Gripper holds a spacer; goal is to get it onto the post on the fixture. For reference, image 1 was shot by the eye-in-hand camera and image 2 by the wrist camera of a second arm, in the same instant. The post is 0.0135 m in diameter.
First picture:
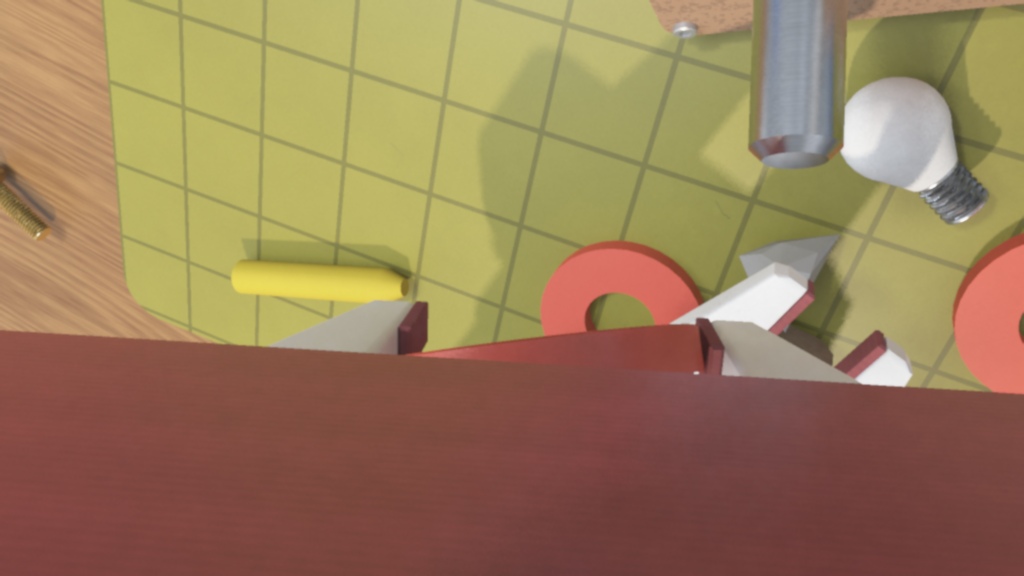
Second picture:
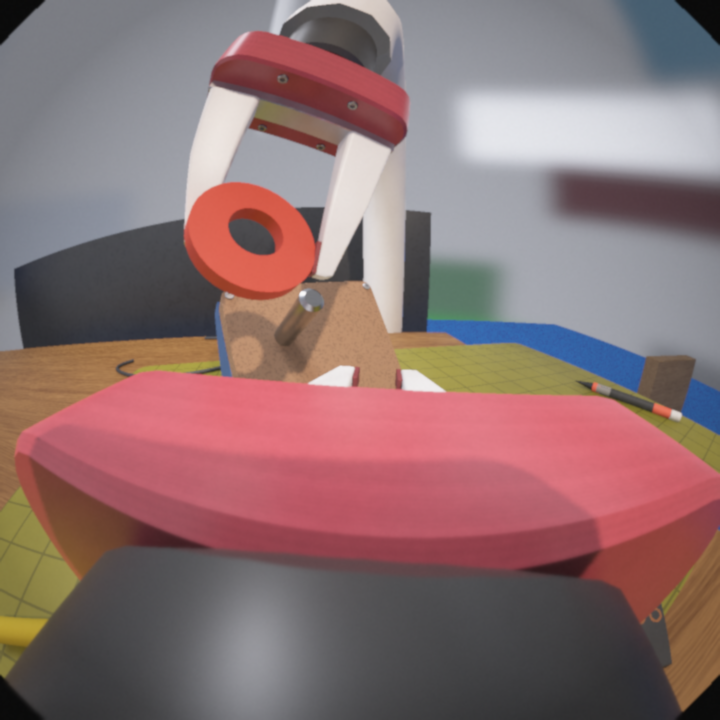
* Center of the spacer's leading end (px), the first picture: x=521, y=347
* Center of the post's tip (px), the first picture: x=794, y=160
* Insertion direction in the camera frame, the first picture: [0.06, -0.99, 0.10]
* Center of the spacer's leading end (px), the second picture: x=249, y=240
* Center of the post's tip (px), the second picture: x=313, y=298
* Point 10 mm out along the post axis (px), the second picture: x=321, y=287
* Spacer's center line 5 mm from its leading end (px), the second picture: x=255, y=233
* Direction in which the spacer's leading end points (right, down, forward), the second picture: [-0.65, 0.29, 0.70]
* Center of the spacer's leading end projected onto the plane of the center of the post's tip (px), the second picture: x=236, y=282
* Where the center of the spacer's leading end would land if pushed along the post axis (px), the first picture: x=533, y=150
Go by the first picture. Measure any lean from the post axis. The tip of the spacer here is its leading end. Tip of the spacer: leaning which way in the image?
Left
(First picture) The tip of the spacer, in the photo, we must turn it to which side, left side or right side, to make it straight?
right
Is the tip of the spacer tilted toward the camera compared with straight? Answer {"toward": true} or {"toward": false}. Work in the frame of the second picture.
{"toward": true}
